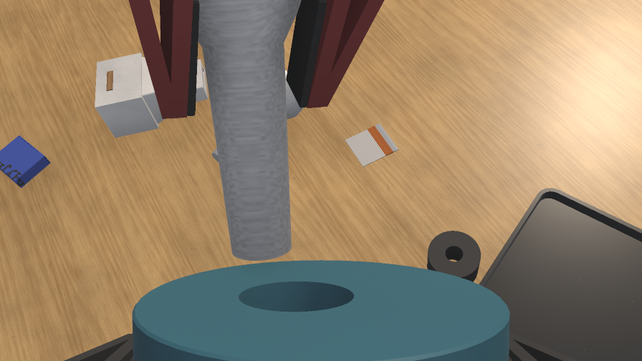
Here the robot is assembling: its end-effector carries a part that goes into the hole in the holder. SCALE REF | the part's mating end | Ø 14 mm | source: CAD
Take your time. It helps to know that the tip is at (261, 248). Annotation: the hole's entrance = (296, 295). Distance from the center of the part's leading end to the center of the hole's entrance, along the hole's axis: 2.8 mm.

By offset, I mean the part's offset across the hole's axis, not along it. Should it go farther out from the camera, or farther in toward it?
Farther in toward the camera, 23.1 mm.

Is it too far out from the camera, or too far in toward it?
Too far out from the camera, 23.1 mm.

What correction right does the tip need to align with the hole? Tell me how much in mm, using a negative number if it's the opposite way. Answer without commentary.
5.7

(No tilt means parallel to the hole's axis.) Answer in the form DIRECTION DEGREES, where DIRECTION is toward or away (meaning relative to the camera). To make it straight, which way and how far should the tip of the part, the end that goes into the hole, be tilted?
toward 11

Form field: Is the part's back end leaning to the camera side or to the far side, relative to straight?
The back end leans 11° to the camera side.

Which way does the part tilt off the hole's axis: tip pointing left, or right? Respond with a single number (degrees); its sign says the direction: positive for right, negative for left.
4

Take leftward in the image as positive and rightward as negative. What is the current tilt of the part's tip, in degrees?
-4°

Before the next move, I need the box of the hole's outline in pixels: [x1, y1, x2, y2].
[238, 281, 353, 311]

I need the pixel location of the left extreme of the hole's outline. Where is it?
(238, 296)

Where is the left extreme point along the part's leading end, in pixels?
(232, 251)

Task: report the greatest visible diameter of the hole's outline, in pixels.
115

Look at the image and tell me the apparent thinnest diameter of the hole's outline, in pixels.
30

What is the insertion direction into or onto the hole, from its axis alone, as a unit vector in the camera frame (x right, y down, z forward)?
[0.00, 1.00, 0.08]

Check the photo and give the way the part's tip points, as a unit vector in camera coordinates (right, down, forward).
[0.06, 0.96, 0.27]

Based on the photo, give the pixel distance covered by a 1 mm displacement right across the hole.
6.6

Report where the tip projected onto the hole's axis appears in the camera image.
(296, 276)

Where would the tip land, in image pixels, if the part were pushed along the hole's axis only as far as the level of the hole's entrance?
(262, 263)

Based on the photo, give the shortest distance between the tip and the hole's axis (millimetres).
23.8
